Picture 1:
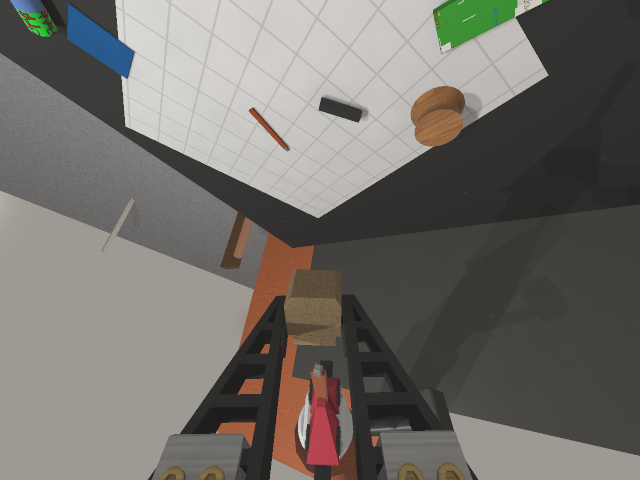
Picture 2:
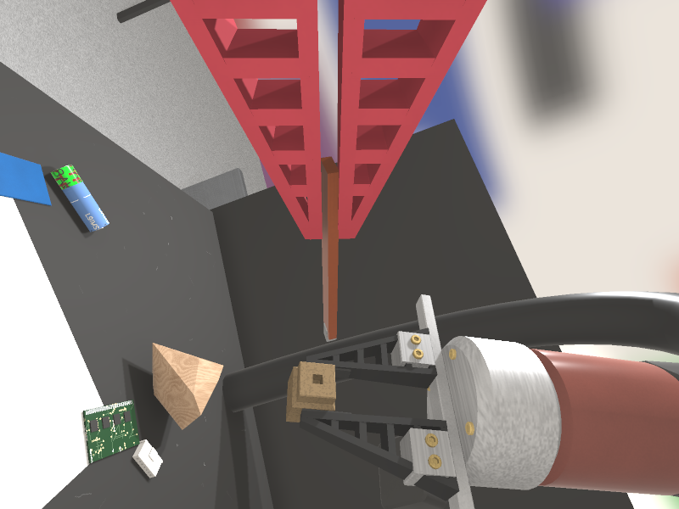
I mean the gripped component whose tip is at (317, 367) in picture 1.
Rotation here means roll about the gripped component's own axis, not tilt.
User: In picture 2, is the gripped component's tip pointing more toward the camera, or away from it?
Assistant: Away
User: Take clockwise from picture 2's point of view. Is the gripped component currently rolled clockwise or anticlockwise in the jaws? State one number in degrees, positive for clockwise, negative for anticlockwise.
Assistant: -14
